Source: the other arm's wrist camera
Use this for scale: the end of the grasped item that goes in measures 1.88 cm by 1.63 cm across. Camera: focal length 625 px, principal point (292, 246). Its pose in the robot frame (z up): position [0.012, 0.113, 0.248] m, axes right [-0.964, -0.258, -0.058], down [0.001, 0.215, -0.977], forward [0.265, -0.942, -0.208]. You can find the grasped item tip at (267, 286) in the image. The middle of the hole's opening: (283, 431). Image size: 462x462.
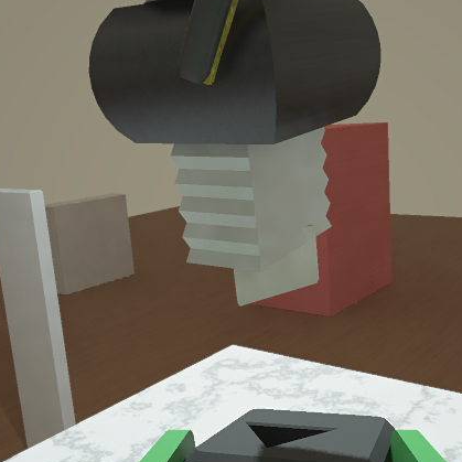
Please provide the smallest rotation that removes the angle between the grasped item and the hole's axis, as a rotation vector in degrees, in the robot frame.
[21, 0, 0]
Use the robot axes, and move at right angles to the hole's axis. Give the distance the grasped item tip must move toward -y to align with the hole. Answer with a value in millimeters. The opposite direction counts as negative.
2.6
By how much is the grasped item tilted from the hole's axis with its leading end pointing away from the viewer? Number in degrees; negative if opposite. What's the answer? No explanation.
21
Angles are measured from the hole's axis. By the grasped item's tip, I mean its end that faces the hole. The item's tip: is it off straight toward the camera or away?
Away, by 21°.
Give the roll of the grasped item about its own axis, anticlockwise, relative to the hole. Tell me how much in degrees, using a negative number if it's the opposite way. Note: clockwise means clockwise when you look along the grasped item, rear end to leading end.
-16
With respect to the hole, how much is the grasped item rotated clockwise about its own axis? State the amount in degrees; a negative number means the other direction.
16
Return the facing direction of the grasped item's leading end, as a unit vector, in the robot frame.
[0.00, -0.12, -0.99]
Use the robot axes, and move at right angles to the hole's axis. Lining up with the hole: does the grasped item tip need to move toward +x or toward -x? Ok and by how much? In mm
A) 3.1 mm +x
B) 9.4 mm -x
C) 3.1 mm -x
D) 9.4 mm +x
C
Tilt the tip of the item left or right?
Left
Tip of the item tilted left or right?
Right
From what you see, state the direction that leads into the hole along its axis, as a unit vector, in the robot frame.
[0.00, 0.25, -0.97]
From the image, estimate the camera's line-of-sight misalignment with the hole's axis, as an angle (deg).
76 deg
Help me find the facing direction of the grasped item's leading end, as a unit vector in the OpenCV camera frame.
[0.09, 0.94, 0.32]
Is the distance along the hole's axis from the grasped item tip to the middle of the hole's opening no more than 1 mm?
No
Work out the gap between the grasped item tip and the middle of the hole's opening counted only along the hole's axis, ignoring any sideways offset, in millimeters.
30.4 mm
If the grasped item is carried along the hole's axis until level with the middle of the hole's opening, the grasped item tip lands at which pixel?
(266, 433)
